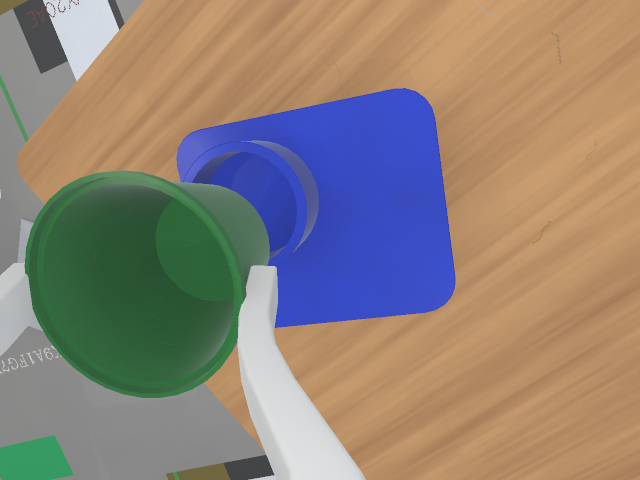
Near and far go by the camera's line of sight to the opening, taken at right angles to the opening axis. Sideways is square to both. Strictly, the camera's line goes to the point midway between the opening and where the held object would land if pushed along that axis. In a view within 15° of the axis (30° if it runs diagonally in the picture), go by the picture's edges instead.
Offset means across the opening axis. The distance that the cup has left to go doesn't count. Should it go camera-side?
Yes.
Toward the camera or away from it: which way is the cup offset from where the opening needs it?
Away
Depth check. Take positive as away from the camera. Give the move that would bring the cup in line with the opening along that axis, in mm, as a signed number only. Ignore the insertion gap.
-5
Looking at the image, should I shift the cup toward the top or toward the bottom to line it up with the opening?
Shift it toward the top of the image.
